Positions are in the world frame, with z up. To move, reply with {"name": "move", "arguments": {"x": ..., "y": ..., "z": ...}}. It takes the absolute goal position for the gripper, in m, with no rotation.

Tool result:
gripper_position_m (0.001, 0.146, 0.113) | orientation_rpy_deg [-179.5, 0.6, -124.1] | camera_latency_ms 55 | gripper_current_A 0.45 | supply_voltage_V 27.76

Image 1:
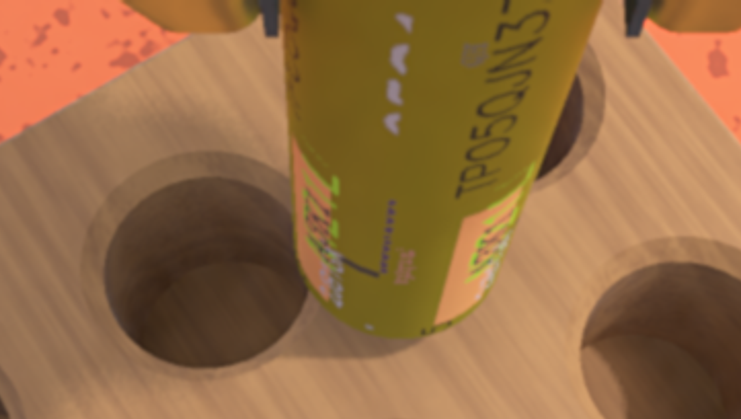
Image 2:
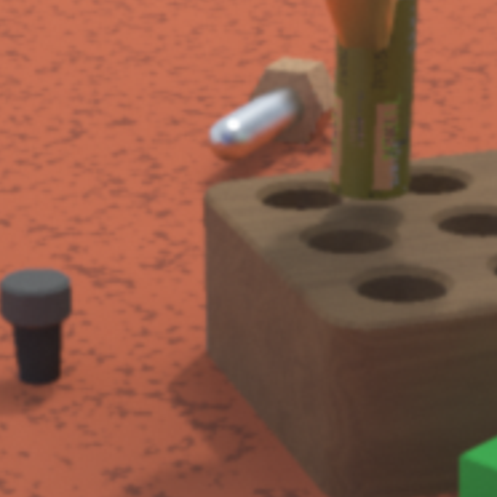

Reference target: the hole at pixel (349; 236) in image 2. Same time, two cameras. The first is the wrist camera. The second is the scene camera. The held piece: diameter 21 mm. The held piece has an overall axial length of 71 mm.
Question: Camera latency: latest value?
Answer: 55 ms
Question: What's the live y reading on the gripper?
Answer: 0.146 m
